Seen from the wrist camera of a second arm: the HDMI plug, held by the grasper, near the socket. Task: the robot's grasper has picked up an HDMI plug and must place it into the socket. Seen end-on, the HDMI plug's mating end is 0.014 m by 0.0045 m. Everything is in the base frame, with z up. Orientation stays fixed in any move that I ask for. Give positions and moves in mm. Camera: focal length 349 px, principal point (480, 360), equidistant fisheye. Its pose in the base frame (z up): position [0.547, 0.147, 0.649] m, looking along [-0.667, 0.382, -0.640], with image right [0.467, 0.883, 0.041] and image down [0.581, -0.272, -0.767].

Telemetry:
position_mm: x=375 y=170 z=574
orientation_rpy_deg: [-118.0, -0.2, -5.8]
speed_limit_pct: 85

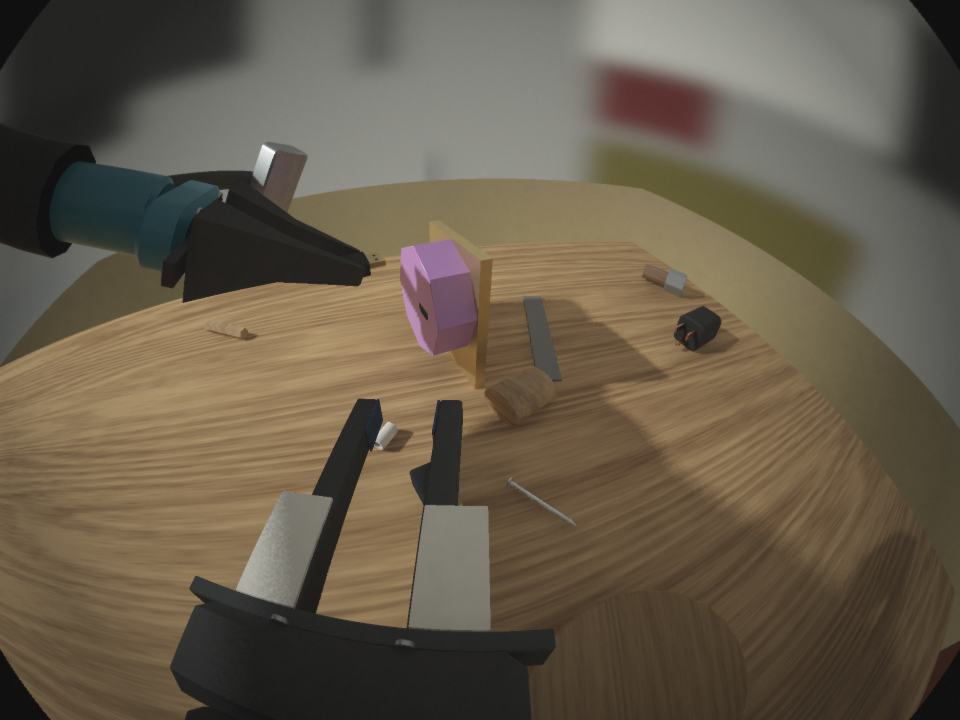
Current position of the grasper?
x=375 y=170 z=574
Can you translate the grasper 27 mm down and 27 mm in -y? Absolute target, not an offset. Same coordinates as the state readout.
x=375 y=143 z=547
